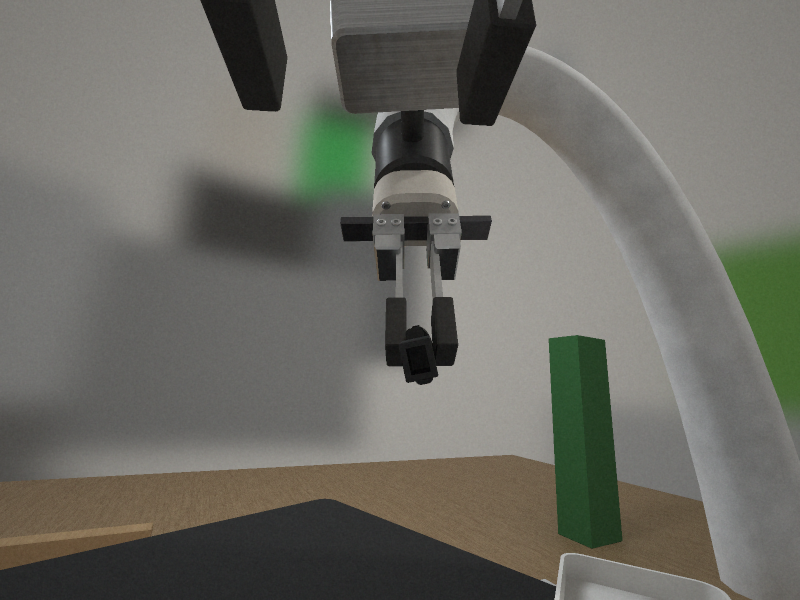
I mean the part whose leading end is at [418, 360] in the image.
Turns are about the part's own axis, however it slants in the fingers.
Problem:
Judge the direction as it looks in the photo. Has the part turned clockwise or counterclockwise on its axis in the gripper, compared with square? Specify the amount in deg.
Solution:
12 deg counterclockwise

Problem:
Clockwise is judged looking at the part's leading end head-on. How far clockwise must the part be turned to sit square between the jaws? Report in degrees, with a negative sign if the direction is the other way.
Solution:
12
